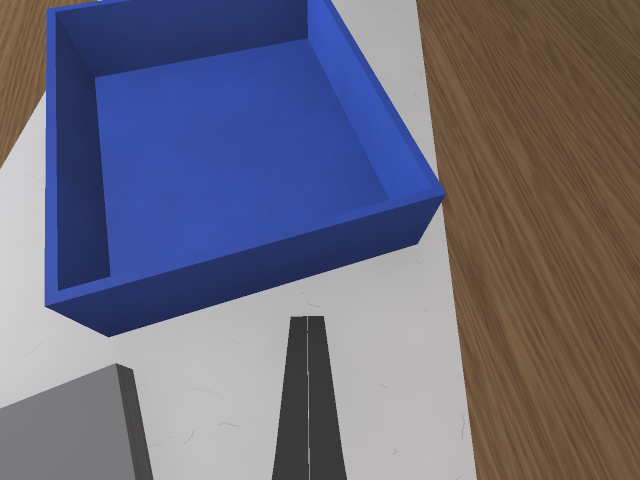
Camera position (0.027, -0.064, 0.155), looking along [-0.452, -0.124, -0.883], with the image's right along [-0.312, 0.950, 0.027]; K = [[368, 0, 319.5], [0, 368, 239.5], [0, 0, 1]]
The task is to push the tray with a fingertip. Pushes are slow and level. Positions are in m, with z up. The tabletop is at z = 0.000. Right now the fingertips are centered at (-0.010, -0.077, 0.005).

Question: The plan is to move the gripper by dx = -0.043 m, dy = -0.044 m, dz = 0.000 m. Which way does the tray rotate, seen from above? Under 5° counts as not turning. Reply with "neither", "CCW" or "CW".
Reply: neither
